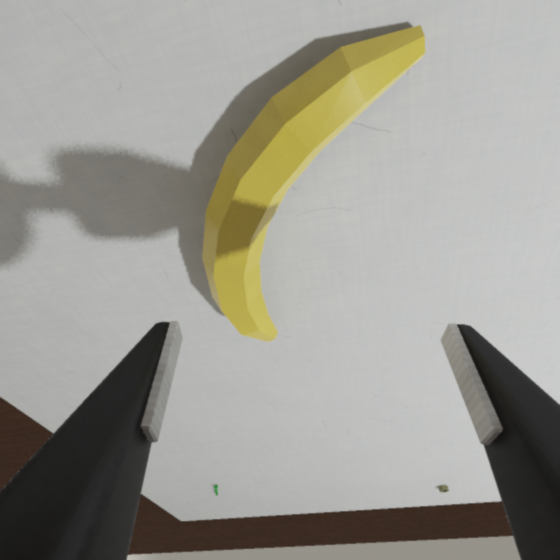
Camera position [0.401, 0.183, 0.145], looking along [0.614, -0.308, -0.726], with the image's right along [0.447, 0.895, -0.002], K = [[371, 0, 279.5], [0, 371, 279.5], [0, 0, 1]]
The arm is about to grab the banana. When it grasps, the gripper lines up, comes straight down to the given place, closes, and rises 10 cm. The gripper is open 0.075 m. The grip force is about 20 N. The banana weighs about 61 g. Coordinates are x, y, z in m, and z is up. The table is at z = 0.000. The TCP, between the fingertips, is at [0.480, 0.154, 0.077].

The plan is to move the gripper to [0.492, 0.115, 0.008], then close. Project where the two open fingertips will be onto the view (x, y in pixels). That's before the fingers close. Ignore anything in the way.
[158, 252] and [317, 253]

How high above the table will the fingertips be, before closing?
0.008 m

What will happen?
It's held firmly, and lifts cleanly.
